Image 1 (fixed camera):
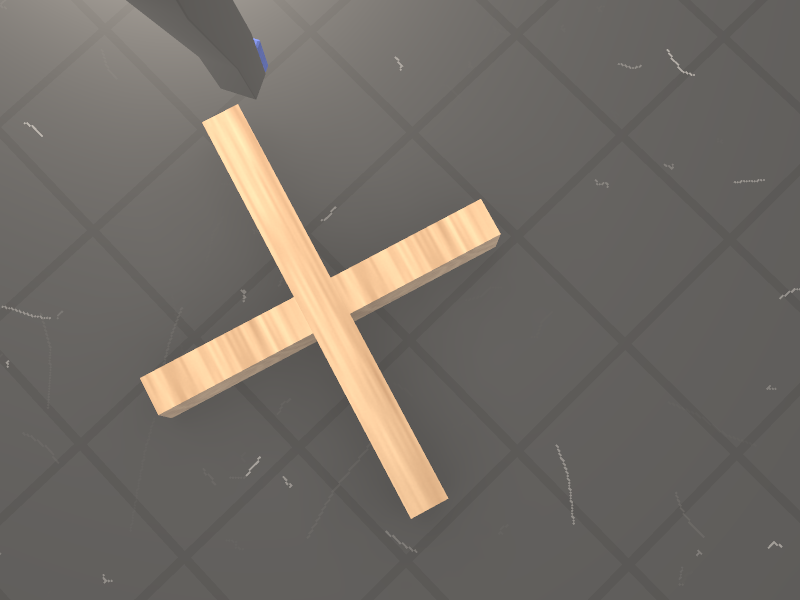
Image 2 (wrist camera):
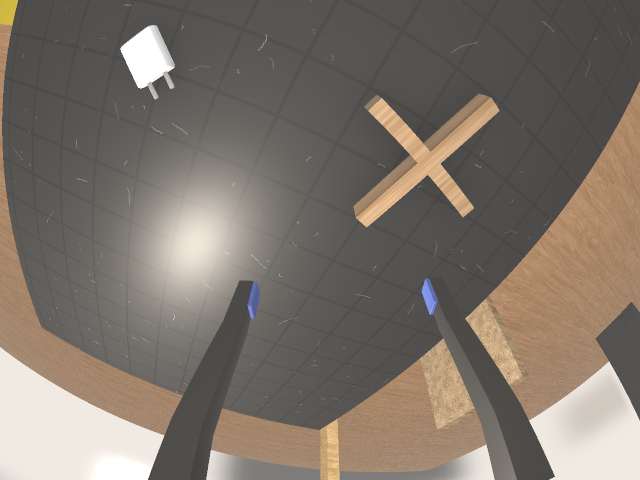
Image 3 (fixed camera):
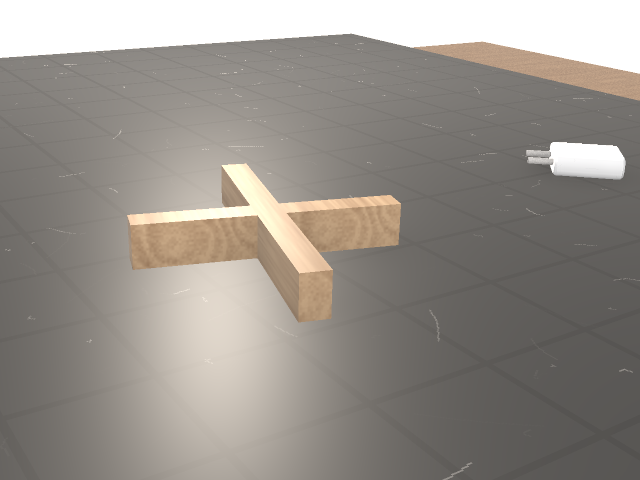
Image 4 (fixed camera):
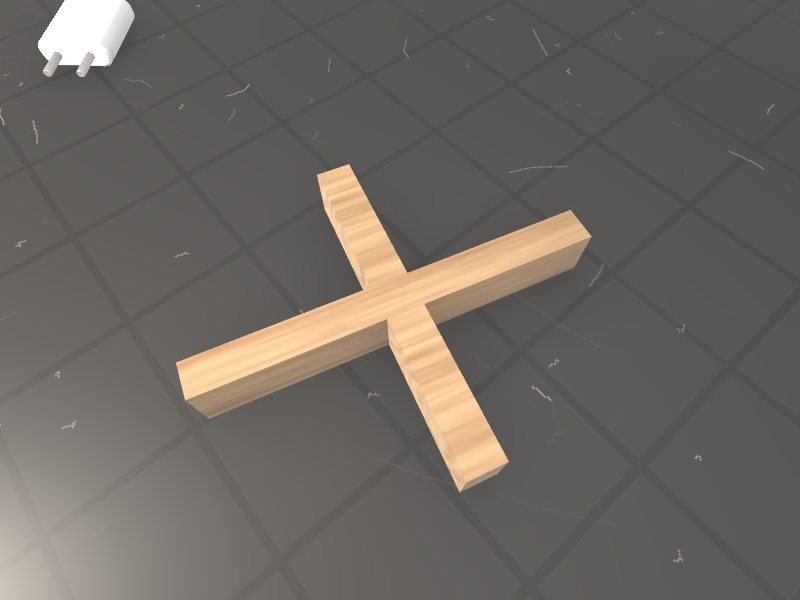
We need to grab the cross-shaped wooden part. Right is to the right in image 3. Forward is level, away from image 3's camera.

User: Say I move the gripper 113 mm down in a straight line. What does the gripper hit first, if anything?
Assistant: Nothing
